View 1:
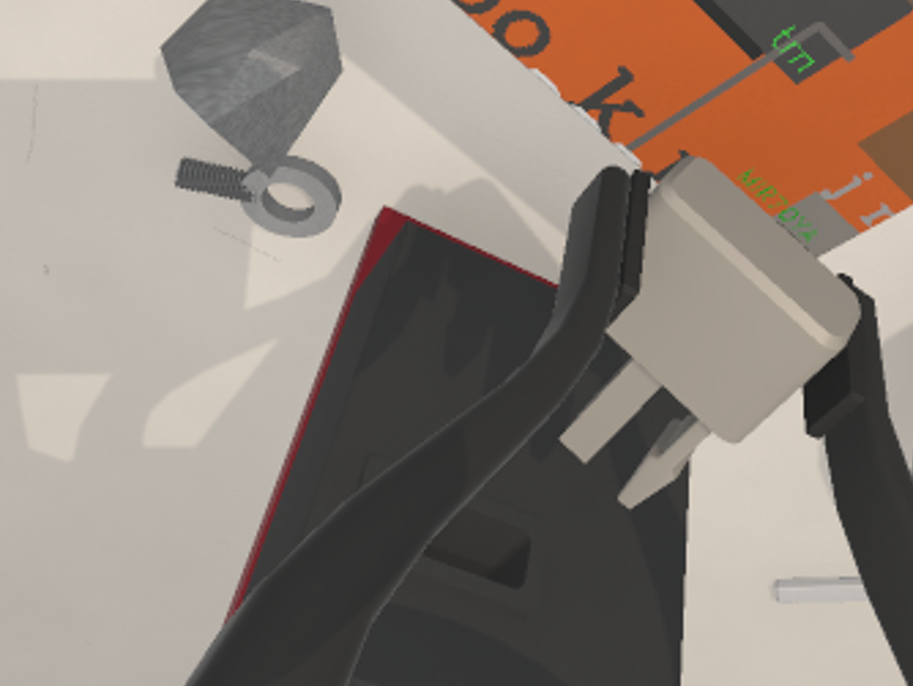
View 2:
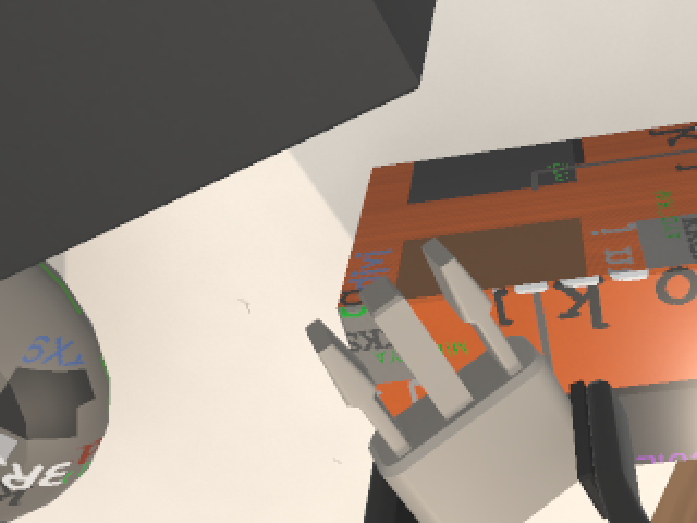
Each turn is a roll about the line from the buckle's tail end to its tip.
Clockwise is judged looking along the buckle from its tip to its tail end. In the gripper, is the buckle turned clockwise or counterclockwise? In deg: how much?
counterclockwise, 26 deg

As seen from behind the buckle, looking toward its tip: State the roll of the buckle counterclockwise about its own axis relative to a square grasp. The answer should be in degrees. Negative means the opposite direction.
-26

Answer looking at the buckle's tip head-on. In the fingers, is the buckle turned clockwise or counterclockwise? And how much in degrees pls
counterclockwise, 26 deg

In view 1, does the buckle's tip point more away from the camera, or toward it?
away

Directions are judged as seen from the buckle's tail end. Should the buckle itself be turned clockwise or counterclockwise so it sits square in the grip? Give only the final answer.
counterclockwise
